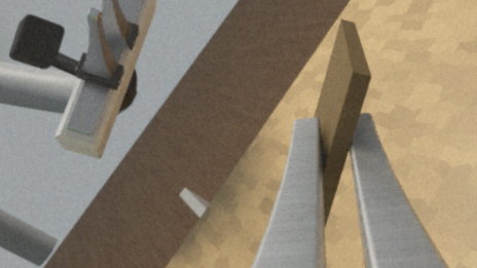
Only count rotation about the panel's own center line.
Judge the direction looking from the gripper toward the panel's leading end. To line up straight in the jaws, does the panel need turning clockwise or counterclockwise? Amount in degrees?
Counterclockwise, 20°
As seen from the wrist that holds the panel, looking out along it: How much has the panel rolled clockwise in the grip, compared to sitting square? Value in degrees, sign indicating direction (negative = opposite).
20
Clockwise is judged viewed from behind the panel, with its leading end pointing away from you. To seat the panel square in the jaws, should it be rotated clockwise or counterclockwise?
Counterclockwise
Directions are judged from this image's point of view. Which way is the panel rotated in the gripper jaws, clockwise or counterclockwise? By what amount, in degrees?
Clockwise, 20°
